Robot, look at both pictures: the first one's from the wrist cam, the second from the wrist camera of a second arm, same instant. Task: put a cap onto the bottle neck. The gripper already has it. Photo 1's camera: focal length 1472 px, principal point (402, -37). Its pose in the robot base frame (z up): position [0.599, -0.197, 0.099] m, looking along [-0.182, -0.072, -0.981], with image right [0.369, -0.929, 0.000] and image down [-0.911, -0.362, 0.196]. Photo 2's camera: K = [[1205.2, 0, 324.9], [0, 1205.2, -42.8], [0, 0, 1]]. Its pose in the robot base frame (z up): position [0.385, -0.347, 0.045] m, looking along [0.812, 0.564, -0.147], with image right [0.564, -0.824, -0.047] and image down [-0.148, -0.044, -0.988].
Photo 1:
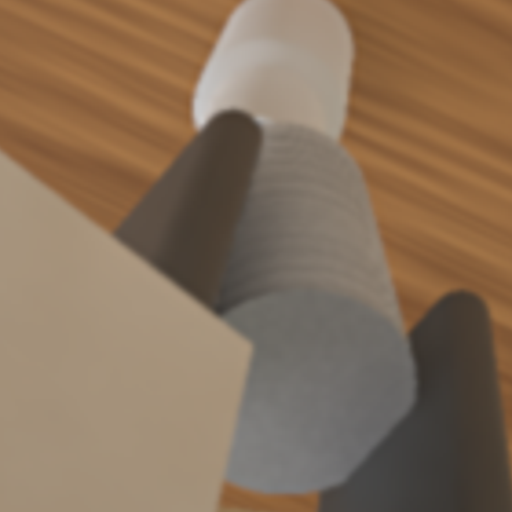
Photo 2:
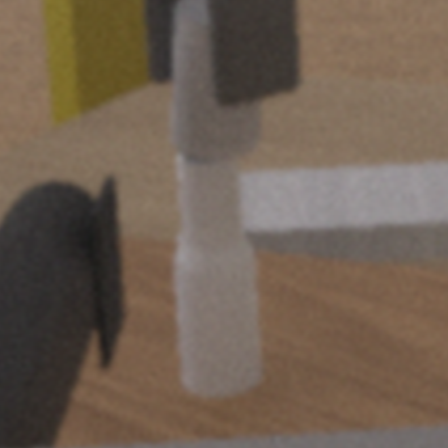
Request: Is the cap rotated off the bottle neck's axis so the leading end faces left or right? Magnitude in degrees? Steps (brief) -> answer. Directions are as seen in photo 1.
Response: Leading end at (271, 208)
20 mm back along its center line: (289, 340)
If it were straight, that would be at (247, 306)
The difference has a component of 49.9 px right
At about 13.62 px/mm, that's 49.9 / 13.62 = 3.7 mm
Its back end leans asin(3.7 / 20) = 11° that way, so its leading end points left
Answer: Left, 11°

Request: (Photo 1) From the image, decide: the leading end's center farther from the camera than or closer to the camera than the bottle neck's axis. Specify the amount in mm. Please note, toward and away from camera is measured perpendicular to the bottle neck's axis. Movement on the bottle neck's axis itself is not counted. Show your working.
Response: Photo 1: leading end at (271, 208), bottle neck at (248, 180)
Photo 2: leading end at (216, 140), bottle neck at (207, 153)
Let g be the gap along the axis, d the offset away from photo 1's camera, and s the offset to the right in photo 1
s ≈ 2.6 mm
In photo 1 it looks 1.7 mm out along the axis: 0.35 g + 0.94 d - 0.03 s = 1.7
In photo 2 it looks 2.4 mm out along the axis: 0.95 g - 0.24 d - 0.17 s = 2.4
Solving: g = 3.2 mm, d = 0.7 mm
Answer: Farther, 0.7 mm

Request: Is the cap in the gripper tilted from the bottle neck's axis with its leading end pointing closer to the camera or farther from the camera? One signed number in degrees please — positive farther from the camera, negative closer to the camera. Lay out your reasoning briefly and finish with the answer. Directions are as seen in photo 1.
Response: Leading end at (271, 208)
20 mm back along its center line: (289, 340)
If it were straight, that would be at (247, 306)
The difference has a component of 24.8 px farther from the camera
At about 12.71 px/mm, that's 24.8 / 12.71 = 2.0 mm
Its back end leans asin(2.0 / 20) = 6° that way, so its leading end points closer to the camera
Answer: -6
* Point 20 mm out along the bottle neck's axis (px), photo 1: (220, 271)
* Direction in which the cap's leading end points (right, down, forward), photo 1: [-0.15, -0.33, 0.93]
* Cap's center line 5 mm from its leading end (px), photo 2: (217, 116)
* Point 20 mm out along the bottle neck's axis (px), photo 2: (201, 51)
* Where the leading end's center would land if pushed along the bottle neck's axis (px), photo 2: (217, 156)
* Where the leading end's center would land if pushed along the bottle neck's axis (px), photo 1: (274, 195)

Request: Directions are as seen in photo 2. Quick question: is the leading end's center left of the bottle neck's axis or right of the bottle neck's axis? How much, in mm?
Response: Right, 1.7 mm

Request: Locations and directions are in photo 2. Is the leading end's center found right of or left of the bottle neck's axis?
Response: Right
